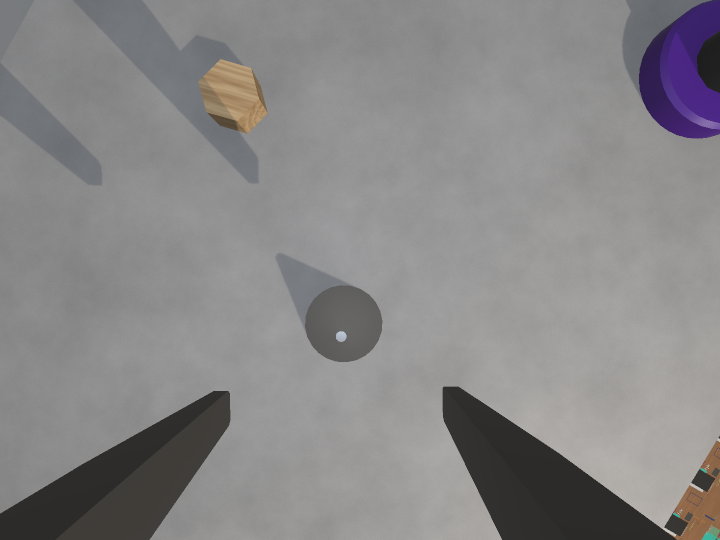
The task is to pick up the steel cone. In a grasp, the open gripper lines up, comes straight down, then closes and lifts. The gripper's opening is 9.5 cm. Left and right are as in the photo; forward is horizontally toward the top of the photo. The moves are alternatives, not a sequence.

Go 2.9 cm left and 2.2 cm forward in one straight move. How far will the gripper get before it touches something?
All the way

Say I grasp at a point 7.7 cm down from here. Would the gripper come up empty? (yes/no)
yes

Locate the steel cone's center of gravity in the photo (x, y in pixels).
(343, 326)

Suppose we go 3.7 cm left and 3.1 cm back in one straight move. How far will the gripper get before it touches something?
All the way
